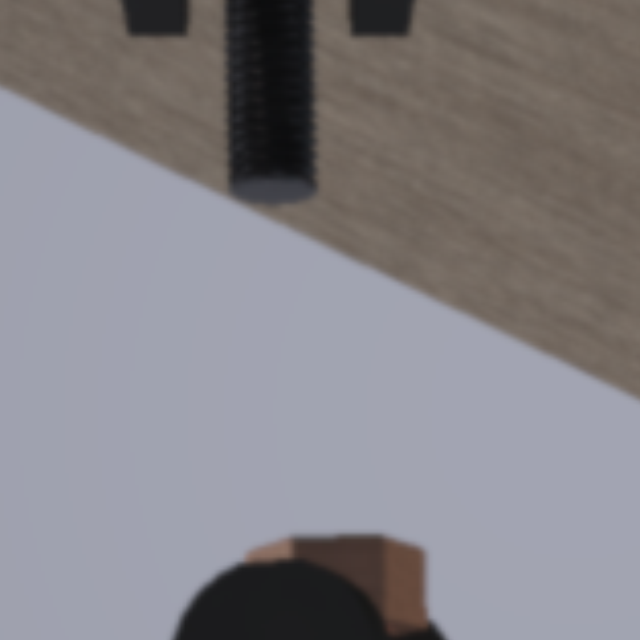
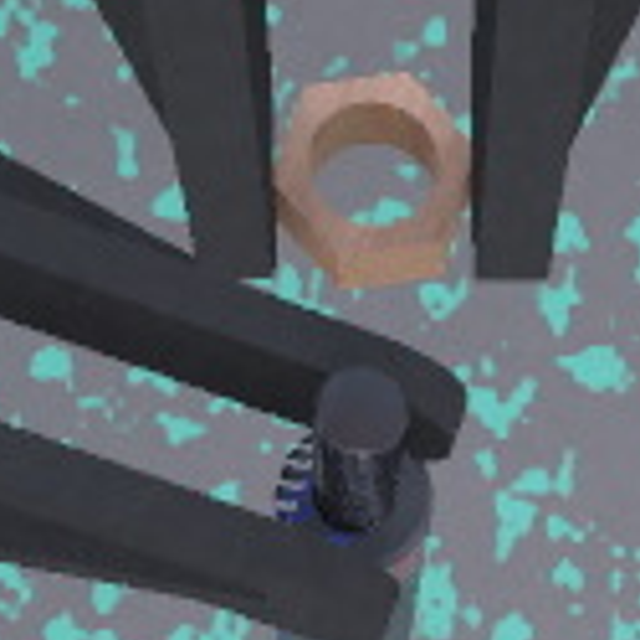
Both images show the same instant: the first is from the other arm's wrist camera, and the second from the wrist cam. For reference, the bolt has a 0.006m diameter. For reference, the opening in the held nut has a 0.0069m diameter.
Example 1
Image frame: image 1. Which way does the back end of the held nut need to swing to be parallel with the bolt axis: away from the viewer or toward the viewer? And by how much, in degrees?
2° away

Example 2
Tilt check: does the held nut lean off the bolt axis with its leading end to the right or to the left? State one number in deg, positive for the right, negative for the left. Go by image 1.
1

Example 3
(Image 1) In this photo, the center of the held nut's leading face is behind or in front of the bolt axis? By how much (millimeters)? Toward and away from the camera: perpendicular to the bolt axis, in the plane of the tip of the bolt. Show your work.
Image 1: leading end at (336, 548), bolt at (273, 192)
Image 2: leading end at (374, 202), bolt at (362, 410)
Let g be the gap along the axis, d the offset away from image 1's camera, and s the offset to the right in image 1
s ≈ 3.4 mm
In image 1 it looks 22.0 mm out along the axis: 0.96 g + 0.3 d = 22.0
In image 2 it looks -0.3 mm across the axis (right is positive): 0.97 d + 0.24 s = -0.3
Solving: g = 23.3 mm, d = -1.2 mm
=> 1.2 mm in front

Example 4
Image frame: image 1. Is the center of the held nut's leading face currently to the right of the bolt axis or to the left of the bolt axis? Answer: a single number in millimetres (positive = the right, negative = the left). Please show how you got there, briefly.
Leading end at (336, 548), bolt at (273, 192)
Gap along the axis ≈ 23.3 mm
Pushed straight on, it lands at (326, 186)
Its miss has a component of 53.3 px to the right
Scale that way ≈ 15.69 px/mm
Offset = 53.3 / 15.69 = 3.4 mm
=> 3.4
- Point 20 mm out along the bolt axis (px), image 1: (279, 499)
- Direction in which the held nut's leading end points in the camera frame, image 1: [-0.04, -0.97, 0.23]
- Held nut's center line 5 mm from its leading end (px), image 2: (373, 164)
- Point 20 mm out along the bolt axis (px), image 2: (372, 288)
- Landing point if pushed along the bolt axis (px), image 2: (362, 355)

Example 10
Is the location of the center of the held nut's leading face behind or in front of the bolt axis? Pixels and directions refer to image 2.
Behind

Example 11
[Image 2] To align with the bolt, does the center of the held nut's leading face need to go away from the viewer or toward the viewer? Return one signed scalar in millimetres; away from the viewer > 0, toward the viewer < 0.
-3.6
